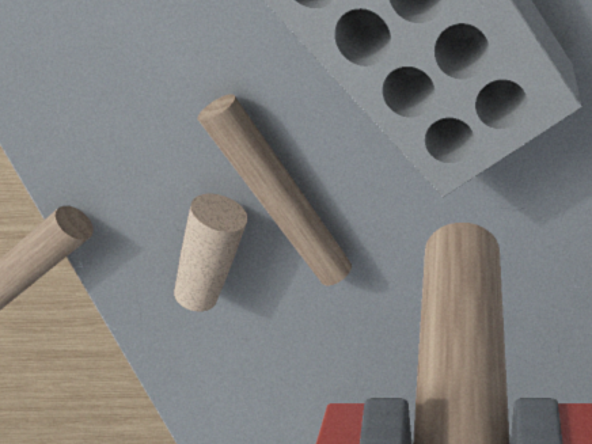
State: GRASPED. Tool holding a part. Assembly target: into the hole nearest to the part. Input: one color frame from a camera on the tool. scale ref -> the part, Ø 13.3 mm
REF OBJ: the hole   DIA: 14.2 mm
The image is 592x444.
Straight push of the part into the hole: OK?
Yes. It's lined up and straight, so push it straight in.
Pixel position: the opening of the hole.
(461, 52)
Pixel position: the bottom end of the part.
(462, 253)
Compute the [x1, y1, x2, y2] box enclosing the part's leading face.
[425, 222, 499, 281]
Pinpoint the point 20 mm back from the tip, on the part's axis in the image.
(462, 334)
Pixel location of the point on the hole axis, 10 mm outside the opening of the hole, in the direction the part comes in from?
(461, 70)
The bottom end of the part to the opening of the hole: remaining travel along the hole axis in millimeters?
79.7 mm
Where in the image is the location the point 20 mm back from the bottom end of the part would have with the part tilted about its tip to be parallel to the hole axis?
(462, 334)
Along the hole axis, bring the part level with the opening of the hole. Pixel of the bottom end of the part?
(462, 53)
